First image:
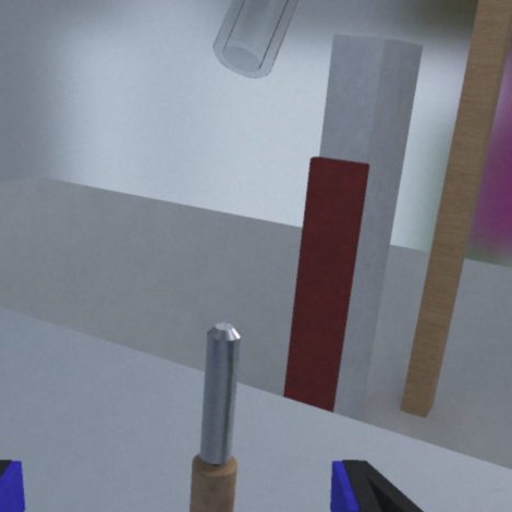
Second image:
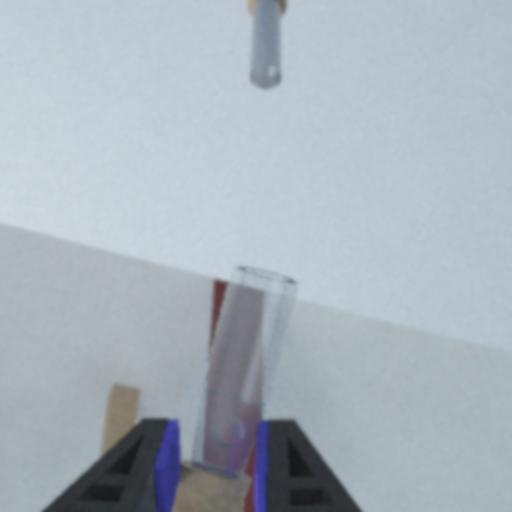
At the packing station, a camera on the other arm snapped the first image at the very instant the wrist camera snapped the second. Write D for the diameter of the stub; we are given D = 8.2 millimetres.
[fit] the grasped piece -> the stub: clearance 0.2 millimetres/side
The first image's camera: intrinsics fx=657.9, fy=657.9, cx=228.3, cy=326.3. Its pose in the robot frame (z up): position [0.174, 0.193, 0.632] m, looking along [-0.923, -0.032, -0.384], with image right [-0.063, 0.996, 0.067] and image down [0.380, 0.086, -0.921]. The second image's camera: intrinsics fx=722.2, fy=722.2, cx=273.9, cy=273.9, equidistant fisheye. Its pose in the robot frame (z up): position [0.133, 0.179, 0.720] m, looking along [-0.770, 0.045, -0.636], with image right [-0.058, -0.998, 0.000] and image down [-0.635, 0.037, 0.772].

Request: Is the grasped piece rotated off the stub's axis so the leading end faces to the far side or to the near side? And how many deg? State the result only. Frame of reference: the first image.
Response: near side, 31 deg
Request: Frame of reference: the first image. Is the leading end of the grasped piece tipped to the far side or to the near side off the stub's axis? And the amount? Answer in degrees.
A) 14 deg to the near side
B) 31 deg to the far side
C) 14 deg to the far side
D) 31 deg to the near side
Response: D
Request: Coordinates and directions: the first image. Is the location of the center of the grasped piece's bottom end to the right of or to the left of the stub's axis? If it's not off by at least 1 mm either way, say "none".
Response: none
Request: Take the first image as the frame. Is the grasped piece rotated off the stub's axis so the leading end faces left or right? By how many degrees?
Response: left, 17 deg
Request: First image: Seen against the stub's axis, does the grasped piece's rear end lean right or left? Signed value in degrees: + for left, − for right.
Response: -17
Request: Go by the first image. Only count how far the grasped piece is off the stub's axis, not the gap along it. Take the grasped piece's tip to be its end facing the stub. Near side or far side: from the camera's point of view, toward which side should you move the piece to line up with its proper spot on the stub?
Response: Near side
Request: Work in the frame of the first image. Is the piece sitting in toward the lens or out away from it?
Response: out
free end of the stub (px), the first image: (224, 326)
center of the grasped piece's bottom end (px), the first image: (241, 59)
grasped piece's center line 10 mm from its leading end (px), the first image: (258, 18)
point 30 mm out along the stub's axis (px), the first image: (233, 201)
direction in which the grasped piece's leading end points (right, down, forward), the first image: [-0.36, 0.92, -0.14]
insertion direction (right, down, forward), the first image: [-0.07, 0.92, 0.38]
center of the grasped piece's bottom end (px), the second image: (266, 274)
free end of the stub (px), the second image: (265, 81)
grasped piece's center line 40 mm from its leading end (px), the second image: (214, 474)
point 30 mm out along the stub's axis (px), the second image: (264, 161)
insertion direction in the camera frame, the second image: [0.00, -0.77, 0.64]
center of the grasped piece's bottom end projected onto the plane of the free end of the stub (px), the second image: (268, 92)
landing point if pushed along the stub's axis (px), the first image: (223, 321)
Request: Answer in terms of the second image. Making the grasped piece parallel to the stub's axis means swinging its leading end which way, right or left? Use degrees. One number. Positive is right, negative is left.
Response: -14
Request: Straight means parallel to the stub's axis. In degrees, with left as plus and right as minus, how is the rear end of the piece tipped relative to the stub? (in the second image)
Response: +14°
